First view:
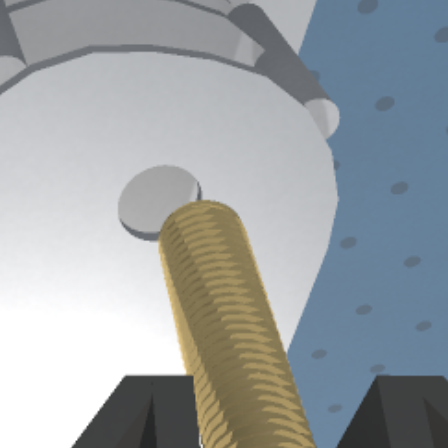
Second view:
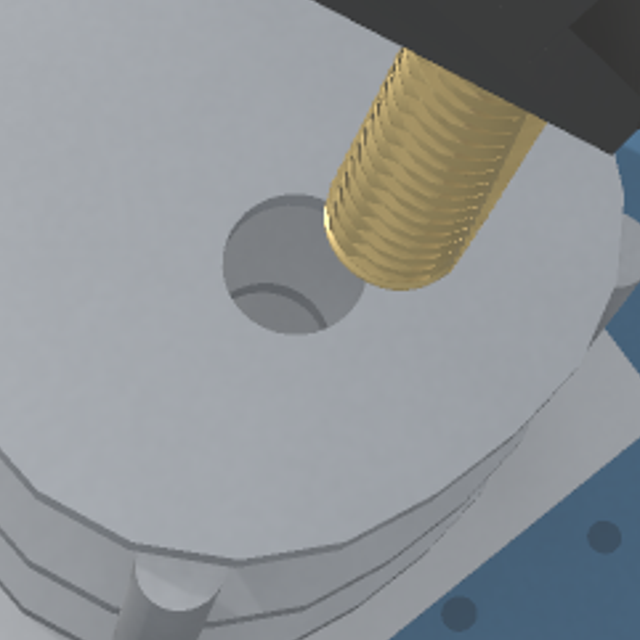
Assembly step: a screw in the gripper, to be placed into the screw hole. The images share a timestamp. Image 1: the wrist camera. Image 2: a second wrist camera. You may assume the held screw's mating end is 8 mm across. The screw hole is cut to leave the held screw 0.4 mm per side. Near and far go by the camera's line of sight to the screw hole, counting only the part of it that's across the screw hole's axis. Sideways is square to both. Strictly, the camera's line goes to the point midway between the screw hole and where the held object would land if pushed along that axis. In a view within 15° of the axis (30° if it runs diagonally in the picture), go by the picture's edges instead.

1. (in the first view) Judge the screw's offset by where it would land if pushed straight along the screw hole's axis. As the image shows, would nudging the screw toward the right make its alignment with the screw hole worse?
Yes

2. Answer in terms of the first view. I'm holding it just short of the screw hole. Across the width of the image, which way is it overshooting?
To the right.

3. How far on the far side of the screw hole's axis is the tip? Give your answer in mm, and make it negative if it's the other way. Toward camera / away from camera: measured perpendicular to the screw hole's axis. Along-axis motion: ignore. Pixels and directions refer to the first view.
-4

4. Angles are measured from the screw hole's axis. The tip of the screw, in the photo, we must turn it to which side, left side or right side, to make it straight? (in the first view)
left

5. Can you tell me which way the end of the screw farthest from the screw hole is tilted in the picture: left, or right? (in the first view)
Left

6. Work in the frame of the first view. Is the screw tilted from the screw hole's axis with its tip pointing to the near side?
No

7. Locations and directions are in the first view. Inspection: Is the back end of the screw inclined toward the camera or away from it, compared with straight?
The back end is inclined 3° toward the camera.

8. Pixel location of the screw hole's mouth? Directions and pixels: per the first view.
[160, 203]

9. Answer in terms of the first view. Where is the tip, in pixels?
[200, 236]

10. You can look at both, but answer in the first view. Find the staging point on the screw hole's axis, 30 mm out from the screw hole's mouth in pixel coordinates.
[241, 382]

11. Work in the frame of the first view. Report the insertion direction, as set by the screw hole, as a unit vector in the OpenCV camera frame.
[-0.12, -0.60, 0.79]

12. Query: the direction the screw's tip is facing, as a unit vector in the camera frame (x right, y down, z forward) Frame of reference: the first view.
[-0.01, -0.60, 0.80]

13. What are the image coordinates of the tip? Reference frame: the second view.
[394, 224]

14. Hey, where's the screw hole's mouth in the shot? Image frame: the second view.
[296, 263]

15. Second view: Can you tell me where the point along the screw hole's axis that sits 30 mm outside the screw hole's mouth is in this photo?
[383, 27]

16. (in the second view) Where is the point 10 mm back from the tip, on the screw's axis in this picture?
[446, 132]

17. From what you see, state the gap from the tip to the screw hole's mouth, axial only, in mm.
14 mm

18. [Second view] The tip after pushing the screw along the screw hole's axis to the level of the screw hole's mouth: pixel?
[350, 318]

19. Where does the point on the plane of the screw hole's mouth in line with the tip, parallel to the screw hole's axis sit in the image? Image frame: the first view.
[164, 162]

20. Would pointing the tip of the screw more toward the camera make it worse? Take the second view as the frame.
Yes

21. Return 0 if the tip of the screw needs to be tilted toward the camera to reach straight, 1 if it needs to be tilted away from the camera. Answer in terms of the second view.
1
